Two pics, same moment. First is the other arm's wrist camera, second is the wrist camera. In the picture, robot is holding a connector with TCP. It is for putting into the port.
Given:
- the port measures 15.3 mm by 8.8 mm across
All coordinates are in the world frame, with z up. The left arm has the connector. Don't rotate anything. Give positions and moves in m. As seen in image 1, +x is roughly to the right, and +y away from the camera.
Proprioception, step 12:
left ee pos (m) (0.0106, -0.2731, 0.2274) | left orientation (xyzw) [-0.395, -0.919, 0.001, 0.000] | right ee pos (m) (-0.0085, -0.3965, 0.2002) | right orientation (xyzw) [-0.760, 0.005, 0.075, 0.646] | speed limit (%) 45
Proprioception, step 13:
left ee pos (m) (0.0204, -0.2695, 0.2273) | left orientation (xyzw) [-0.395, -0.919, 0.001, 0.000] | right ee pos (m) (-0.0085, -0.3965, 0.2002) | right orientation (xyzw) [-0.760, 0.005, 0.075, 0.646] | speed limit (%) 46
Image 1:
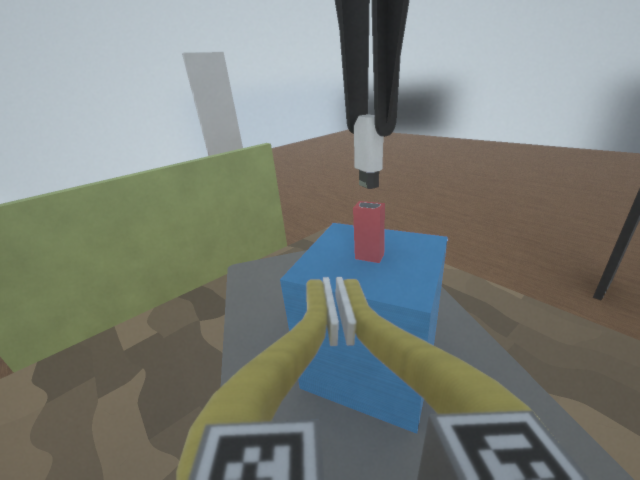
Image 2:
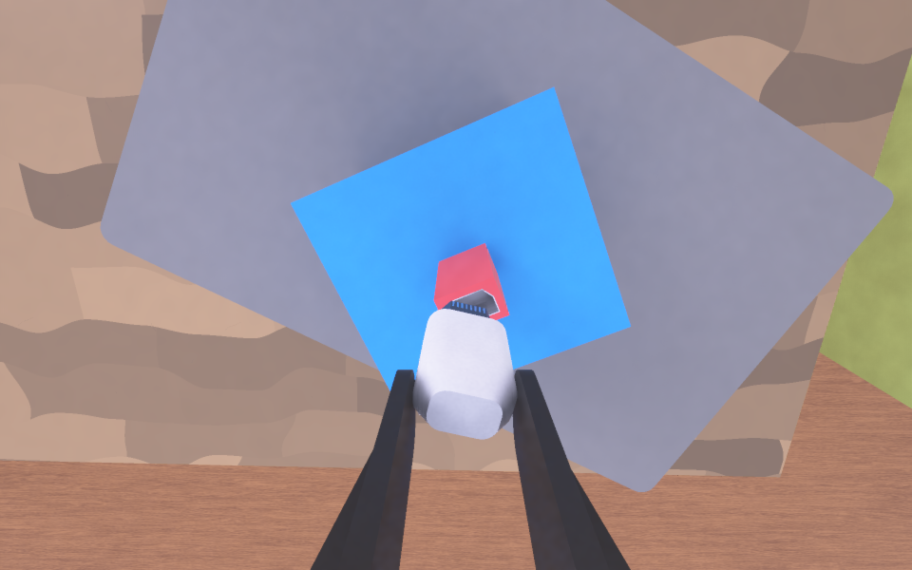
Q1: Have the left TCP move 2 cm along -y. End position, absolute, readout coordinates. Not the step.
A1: (0.0204, -0.2895, 0.2273)
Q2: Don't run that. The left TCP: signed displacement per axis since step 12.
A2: (0.0098, 0.0036, -0.0001)
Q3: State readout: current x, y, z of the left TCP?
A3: (0.0204, -0.2695, 0.2273)
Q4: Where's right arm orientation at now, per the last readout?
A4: [-0.760, 0.005, 0.075, 0.646]
